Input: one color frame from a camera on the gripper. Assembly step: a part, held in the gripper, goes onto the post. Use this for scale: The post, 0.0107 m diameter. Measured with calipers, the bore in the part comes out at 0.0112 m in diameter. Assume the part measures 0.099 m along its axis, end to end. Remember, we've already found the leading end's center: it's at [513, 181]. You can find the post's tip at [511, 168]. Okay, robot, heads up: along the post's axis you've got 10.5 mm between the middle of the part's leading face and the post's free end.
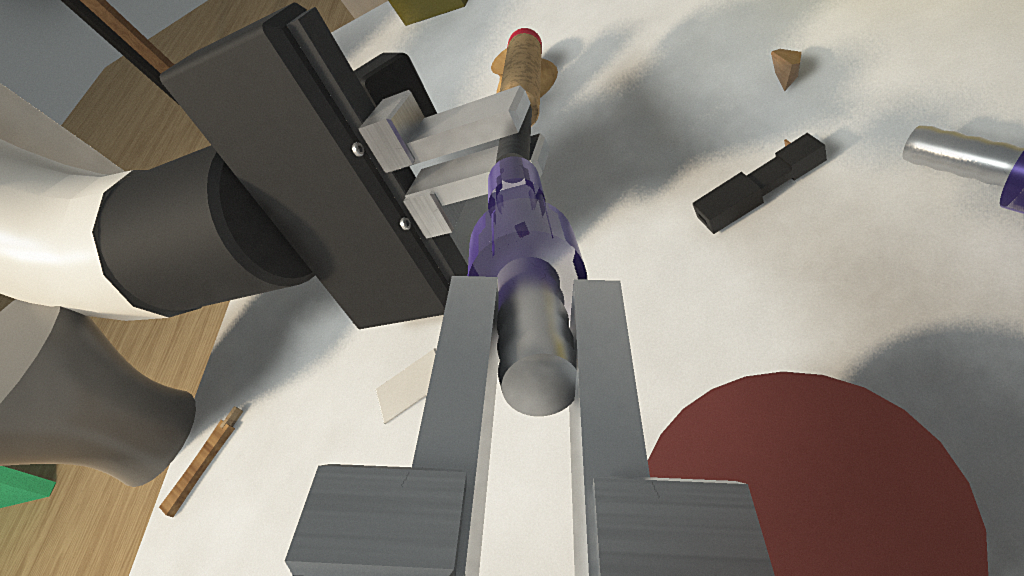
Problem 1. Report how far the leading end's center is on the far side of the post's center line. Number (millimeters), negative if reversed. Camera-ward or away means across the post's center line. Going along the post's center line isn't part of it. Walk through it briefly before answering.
Leading end at [513, 181], post at [511, 168]
Gap along the axis ≈ 10.5 mm
Pushed straight on, it lands at [515, 165]
Its miss has a component of 3.2 px to the near side
Scale that way ≈ 2.84 px/mm
Offset = 3.2 / 2.84 = 1.1 mm
Final answer: -1.1
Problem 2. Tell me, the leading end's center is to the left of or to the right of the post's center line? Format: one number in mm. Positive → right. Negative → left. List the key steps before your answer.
Leading end at [513, 181], post at [511, 168]
Gap along the axis ≈ 10.5 mm
Pushed straight on, it lands at [515, 165]
Its miss has a component of 3.1 px right
Scale that way ≈ 3.14 px/mm
Offset = 3.1 / 3.14 = 1.0 mm
Final answer: 1.0
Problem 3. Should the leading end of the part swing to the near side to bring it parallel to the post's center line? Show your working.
If it were straight, the part would be seen about 29° from end-on
It's seen about 19° from end-on
Its back end leans 29 - 19 = 10° to the near side, so its leading end points to the far side
Final answer: Yes
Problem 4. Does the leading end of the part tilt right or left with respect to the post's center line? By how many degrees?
Left, 4 deg
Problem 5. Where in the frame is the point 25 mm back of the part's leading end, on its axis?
[517, 211]
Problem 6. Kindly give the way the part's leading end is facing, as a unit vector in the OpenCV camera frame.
[-0.04, -0.48, 0.88]
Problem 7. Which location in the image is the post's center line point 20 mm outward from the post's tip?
[508, 200]
